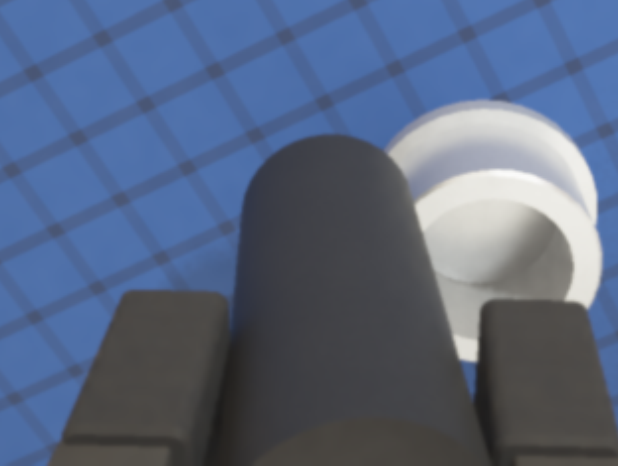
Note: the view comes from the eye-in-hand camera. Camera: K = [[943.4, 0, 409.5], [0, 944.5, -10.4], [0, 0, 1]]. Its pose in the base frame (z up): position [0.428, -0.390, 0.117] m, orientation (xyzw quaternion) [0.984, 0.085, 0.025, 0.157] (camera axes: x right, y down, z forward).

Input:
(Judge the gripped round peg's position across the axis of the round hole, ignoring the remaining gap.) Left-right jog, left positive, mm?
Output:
-19.5 mm
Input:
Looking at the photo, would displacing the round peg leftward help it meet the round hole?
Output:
No
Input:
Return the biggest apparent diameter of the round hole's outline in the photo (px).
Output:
166 px
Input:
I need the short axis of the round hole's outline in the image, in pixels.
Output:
141 px
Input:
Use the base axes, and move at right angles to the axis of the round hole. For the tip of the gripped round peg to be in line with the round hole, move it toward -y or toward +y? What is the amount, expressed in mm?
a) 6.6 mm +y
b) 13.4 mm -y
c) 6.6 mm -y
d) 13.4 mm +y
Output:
c
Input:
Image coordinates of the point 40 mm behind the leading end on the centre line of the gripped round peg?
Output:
(351, 456)
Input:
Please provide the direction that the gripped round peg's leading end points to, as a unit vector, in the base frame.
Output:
[-0.09, -0.09, -0.99]
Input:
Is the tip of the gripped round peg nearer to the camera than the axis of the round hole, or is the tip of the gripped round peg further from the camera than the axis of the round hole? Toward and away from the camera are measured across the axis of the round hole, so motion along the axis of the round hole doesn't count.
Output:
nearer
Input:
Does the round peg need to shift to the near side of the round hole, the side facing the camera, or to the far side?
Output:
far
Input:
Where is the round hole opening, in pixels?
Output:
(491, 271)
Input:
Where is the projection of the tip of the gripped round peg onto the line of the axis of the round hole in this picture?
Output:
(493, 285)
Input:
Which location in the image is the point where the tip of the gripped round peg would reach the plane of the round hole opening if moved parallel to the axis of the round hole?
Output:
(329, 201)
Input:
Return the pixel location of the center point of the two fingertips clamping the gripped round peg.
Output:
(354, 356)
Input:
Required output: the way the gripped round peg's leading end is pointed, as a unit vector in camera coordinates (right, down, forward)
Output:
[-0.13, -0.24, 0.96]
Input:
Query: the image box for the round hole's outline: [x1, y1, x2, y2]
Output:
[408, 198, 573, 341]
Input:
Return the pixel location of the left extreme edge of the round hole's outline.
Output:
(408, 275)
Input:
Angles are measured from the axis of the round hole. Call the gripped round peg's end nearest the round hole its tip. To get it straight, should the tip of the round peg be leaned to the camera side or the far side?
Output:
Lean it 4° to the camera side.
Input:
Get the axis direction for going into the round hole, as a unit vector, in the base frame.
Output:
[0.00, 0.00, -1.00]
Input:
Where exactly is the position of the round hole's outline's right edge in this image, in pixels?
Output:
(574, 268)
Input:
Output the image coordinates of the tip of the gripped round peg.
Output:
(328, 214)
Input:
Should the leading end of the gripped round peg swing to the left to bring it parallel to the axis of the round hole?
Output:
no
